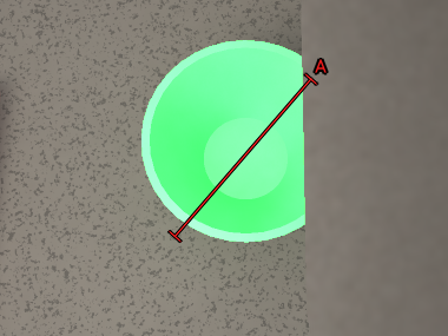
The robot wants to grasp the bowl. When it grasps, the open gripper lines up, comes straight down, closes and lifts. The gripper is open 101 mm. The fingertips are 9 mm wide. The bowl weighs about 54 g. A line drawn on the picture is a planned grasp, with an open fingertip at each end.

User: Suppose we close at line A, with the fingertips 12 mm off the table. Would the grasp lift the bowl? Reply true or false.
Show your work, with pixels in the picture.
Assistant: Open fingertips: (174, 236) and (310, 79)
Way in: clear.
The fingers overlap it by 26 mm from their tips.
Width at the pads: 85 mm
Once gripped, the pads press on it head-on.
Weight: about 54 g
Center of mass: (245, 150), 2 mm horizontally from the middle of where it's gripped
The pads can hold that.
Answer: true
